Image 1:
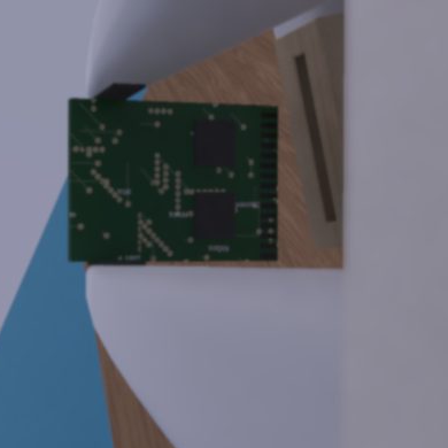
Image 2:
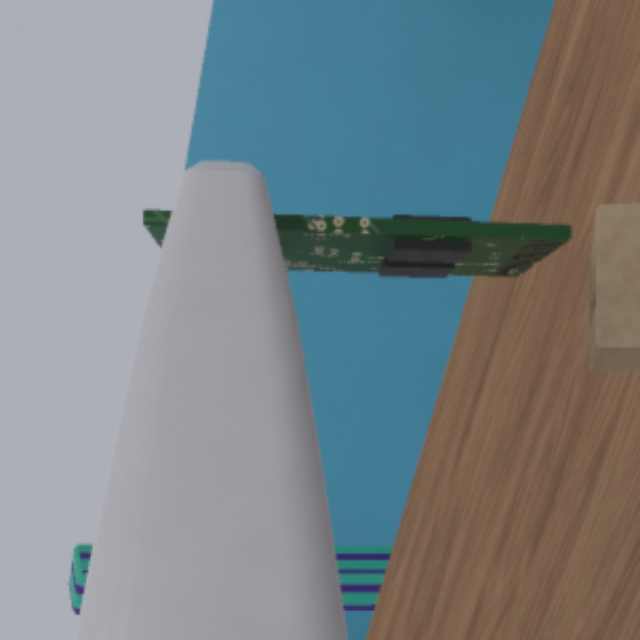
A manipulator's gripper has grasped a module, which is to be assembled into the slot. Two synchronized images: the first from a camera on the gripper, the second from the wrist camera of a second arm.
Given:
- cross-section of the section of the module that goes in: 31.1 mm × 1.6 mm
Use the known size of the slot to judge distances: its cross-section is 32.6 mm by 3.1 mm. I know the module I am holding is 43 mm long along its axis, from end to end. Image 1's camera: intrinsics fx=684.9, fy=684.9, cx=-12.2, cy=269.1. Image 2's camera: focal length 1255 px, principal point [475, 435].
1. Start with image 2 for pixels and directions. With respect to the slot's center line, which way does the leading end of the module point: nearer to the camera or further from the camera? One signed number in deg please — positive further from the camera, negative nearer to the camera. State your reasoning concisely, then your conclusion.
If it were straight, the module would be seen about 91° from end-on
It's seen about 79° from end-on
Its tail end leans 91 - 79 = 12° nearer to the camera, so its leading end points further from the camera
Answer: +12

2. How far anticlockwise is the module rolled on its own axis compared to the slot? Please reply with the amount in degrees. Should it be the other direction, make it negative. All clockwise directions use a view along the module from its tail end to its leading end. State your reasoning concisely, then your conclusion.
Across its leading end, its midline runs from [542, 260] to [542, 246]
Matched to the slot, that would run from [542, 260] to [542, 246]
So it's rolled about 0°
Answer: 0

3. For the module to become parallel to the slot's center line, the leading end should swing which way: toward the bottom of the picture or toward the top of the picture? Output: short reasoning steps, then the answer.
Leading end at [542, 253]
30 mm back along its center line: [281, 245]
If it were straight, that would be at [287, 256]
The difference has a component of 10.2 px toward the top of the picture
At about 8.78 px/mm, that's 10.2 / 8.78 = 1.2 mm
Its tail end leans asin(1.2 / 30) = 2° that way, so its leading end points toward the bottom of the picture
Answer: up

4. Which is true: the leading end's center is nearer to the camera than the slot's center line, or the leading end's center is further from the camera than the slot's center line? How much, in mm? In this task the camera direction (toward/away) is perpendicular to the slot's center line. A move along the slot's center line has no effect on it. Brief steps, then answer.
Image 2: leading end at [542, 253], slot at [592, 300]
Image 1: leading end at [276, 184], slot at [314, 139]
Let g be the gap along the axis, d the offset away from image 2's camera, and s the offset downward in image 2
s ≈ -5.3 mm
In image 2 it looks 5.7 mm out along the axis: 1.0 g + 0.02 d = 5.7
In image 1 it looks 7.1 mm across the axis (down is positive): 1.0 d + 0.09 s = 7.1
Solving: g = 5.5 mm, d = 7.6 mm
Answer: further, 7.6 mm
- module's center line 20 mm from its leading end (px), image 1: [183, 182]
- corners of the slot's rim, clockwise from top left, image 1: [293, 58], [303, 53], [335, 222], [324, 222]
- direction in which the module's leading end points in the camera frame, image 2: [0.99, 0.01, 0.14]
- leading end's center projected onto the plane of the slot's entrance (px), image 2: [591, 253]
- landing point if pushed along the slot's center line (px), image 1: [300, 178]

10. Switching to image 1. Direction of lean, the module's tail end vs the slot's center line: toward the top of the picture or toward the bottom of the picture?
up

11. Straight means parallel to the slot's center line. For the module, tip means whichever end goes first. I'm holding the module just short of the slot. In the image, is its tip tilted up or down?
Down
